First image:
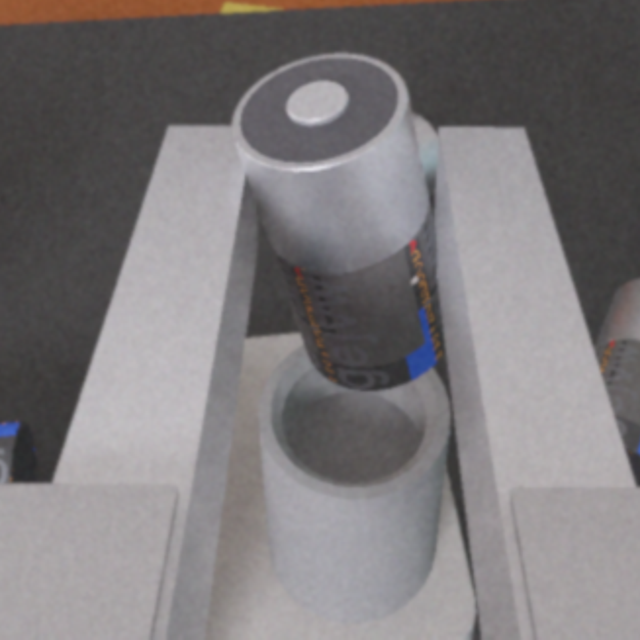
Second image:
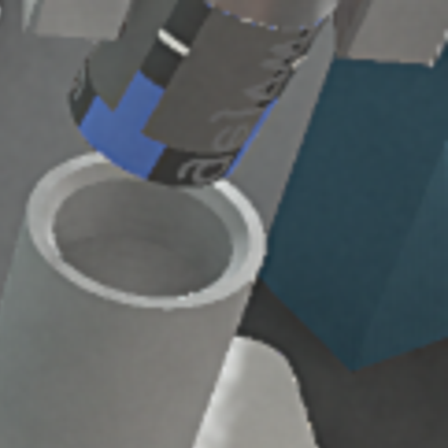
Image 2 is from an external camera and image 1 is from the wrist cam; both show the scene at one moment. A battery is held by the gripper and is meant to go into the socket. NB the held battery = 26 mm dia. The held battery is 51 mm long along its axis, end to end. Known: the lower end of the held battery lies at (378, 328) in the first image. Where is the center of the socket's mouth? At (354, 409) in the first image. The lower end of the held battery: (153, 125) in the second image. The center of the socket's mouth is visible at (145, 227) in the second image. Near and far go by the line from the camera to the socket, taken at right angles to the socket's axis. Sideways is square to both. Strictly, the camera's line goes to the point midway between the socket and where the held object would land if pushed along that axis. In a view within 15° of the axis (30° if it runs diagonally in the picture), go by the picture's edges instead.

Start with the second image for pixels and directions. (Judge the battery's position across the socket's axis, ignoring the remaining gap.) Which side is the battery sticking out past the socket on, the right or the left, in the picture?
left
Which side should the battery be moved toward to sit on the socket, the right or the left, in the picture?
right
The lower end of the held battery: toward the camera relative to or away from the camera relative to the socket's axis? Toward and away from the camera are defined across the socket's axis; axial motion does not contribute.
Toward
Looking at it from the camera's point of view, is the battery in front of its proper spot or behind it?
front
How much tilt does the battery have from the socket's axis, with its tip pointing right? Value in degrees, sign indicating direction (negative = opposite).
-11.1
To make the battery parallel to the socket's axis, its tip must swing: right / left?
Right
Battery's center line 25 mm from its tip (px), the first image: (351, 227)
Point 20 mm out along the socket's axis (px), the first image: (355, 340)
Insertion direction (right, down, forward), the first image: [0.00, 0.80, 0.60]
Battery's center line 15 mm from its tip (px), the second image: (201, 43)
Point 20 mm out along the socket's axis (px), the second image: (180, 120)
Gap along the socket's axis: 0.0204 m
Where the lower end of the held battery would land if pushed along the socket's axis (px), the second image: (119, 234)
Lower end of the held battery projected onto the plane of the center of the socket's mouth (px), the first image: (376, 399)
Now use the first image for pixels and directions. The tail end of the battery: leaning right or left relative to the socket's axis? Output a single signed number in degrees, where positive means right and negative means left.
-11.3
